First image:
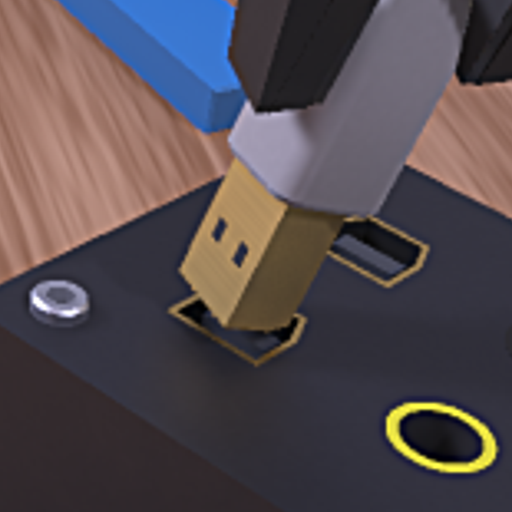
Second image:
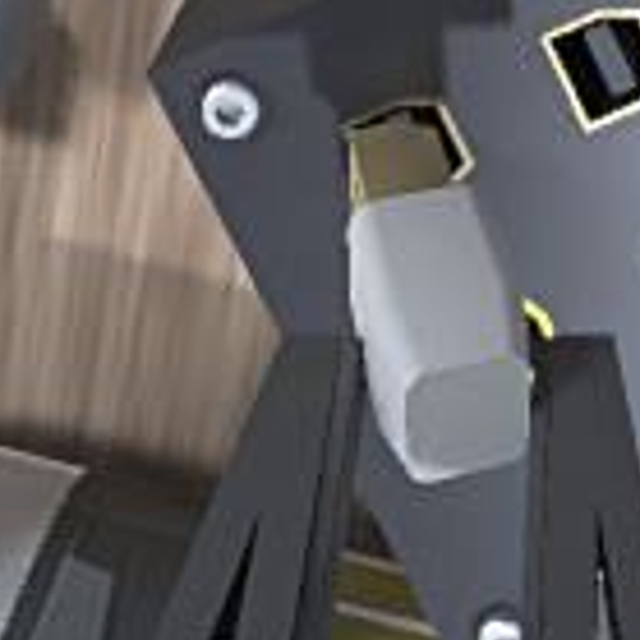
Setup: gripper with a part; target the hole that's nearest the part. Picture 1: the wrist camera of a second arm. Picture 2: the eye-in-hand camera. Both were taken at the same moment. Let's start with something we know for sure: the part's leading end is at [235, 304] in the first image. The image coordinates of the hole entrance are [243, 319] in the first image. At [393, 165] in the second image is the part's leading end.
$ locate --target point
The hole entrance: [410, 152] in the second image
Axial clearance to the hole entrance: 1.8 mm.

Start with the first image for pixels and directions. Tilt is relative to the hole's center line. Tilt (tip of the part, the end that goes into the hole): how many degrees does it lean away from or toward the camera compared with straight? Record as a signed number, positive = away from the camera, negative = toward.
-8°
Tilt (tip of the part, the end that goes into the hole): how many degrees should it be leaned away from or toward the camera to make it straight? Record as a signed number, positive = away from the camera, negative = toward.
8°
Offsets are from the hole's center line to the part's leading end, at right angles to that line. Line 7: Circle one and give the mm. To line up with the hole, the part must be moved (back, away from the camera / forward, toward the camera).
Back, away from the camera, 0.9 mm
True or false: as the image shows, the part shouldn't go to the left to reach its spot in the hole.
True
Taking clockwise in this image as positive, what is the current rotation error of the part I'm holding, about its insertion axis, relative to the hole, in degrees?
+23°
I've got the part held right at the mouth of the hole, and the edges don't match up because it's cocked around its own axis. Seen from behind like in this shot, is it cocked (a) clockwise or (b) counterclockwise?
a
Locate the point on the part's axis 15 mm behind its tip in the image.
[316, 148]
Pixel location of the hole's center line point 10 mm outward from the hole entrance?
[268, 217]
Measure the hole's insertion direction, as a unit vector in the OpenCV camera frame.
[-0.11, 0.81, 0.58]
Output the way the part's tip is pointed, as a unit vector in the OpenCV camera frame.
[-0.35, 0.81, 0.47]
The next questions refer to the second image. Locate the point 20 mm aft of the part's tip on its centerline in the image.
[437, 314]
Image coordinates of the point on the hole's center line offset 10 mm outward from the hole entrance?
[398, 220]
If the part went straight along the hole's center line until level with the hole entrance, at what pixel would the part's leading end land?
[395, 154]
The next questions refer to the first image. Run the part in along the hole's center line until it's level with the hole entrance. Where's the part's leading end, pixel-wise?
[231, 322]
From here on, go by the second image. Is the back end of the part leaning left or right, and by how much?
Right, 15°
